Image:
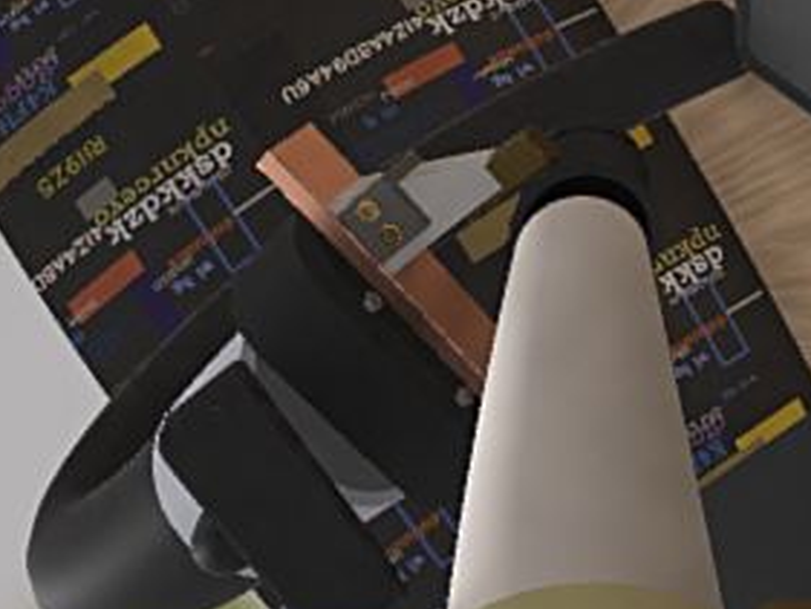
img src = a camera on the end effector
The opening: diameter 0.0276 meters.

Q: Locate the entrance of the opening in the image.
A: [585, 236]

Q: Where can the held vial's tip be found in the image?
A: [581, 257]

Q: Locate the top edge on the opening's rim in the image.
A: [581, 175]

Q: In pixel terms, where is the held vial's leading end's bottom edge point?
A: [585, 310]

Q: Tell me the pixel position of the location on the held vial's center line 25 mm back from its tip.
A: [580, 300]

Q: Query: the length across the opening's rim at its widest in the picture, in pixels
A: 131

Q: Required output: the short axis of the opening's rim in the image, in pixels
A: 120

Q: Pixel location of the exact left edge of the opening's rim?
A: [520, 243]

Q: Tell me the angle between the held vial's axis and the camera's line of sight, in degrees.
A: 18.3

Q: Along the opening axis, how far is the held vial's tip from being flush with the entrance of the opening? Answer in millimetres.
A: Can't tell exactly when looking along the axis: roughly 0 to 15 mm. A look from the side would settle it.

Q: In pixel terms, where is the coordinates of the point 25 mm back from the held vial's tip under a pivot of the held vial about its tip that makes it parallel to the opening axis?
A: [581, 293]

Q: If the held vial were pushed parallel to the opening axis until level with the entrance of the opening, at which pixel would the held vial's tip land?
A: [581, 246]

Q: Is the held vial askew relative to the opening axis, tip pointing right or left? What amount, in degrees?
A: 0.3° right

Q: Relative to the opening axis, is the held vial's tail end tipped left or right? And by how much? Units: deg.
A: 0.3° left

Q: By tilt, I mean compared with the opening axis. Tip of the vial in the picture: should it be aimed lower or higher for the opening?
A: lower

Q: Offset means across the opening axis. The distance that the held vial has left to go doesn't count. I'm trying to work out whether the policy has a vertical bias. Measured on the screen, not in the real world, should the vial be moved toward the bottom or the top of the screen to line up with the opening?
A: Top

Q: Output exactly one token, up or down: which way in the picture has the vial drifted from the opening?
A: down

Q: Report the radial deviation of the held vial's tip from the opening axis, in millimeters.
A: 2.4
